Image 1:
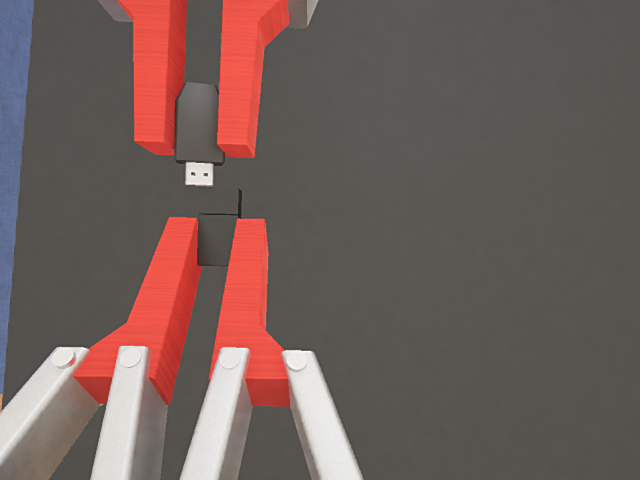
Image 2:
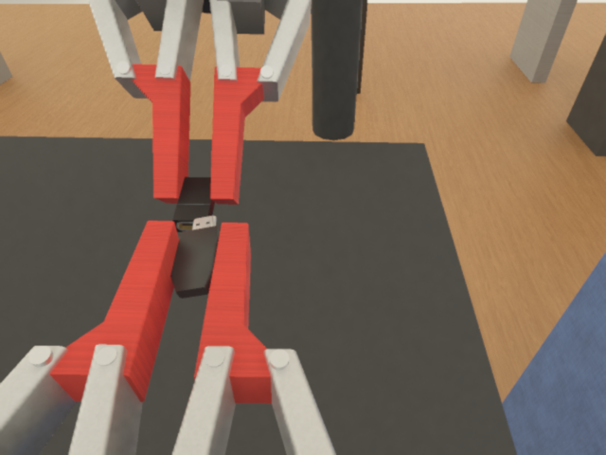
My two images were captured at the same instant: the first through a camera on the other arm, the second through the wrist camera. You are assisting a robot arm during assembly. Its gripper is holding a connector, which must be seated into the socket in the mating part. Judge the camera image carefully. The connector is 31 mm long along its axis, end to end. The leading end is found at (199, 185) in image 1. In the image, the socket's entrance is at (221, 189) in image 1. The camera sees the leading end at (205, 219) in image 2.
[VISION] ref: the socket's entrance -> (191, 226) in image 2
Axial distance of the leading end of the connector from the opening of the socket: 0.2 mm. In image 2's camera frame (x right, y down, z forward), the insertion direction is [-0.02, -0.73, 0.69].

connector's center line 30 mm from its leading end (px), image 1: (200, 88)
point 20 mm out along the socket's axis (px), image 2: (180, 271)
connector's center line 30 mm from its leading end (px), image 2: (192, 290)
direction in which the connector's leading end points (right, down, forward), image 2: [-0.04, -0.73, 0.68]
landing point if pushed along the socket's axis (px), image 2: (205, 218)
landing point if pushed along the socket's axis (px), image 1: (199, 186)
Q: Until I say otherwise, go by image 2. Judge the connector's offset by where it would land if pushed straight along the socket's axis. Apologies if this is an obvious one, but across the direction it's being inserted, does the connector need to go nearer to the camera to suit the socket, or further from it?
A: further
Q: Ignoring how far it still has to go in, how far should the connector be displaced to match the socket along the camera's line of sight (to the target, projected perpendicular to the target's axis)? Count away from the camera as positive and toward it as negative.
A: +5.5 mm
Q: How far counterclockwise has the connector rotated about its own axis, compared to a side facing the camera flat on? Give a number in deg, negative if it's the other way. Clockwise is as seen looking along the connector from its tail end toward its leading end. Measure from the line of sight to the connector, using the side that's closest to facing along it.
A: 29
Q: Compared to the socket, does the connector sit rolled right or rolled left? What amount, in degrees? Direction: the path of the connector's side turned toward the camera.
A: left, 14°
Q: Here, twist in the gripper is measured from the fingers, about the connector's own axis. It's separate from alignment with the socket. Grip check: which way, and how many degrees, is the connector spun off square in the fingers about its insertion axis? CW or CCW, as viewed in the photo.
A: CCW 14°
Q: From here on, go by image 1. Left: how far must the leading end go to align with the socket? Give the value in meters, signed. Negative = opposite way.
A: -0.0064
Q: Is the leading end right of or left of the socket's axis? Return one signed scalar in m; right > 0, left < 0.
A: -0.0064
